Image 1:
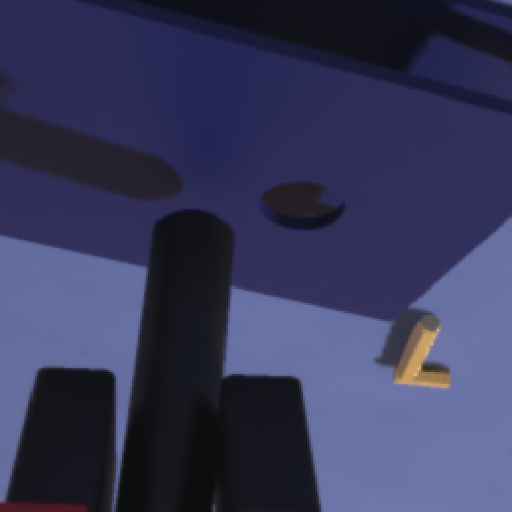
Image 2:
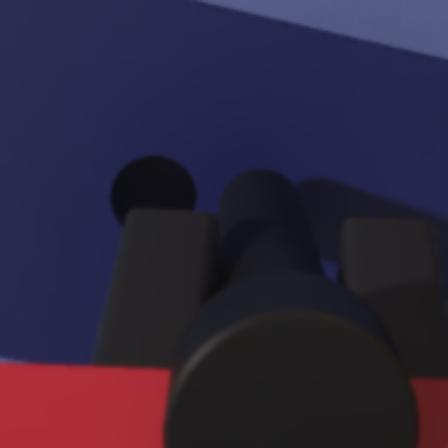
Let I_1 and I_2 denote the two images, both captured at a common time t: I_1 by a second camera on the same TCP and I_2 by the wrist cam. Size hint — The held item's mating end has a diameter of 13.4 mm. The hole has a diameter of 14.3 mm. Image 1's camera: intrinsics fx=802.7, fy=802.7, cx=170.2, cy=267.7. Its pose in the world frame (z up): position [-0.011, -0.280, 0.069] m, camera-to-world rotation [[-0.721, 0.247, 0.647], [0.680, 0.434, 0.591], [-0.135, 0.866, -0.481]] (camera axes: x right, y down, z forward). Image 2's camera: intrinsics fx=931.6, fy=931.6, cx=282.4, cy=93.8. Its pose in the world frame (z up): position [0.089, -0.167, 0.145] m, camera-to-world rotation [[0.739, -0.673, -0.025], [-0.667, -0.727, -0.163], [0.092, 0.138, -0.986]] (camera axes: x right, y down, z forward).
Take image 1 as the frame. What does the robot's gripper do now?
Move the held item 17.2 mm right. Then guide it straight in.
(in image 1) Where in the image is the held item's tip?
(194, 226)
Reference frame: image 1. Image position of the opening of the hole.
(301, 206)
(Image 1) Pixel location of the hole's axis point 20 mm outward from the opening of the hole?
(294, 313)
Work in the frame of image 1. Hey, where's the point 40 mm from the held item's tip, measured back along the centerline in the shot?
(168, 466)
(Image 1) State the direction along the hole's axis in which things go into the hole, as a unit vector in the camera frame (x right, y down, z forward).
[0.13, -0.87, 0.48]
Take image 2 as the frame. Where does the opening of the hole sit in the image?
(153, 197)
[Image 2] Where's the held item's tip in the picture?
(260, 207)
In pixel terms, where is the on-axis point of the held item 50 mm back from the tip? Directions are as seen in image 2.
(277, 330)
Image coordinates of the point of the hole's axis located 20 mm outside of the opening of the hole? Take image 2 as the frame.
(147, 232)
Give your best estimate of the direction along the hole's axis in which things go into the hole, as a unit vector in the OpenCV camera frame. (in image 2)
[-0.09, -0.14, 0.99]
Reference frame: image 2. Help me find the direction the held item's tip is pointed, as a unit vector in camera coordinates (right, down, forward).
[-0.06, -0.14, 0.99]
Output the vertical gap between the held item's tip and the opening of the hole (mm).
6.3 mm
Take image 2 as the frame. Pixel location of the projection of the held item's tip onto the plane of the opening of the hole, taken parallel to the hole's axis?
(257, 197)
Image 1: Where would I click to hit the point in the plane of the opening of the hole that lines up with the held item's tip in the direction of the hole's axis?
(199, 195)
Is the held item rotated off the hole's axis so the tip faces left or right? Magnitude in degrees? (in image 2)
right, 2°
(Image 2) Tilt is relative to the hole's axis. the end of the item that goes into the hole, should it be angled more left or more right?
left
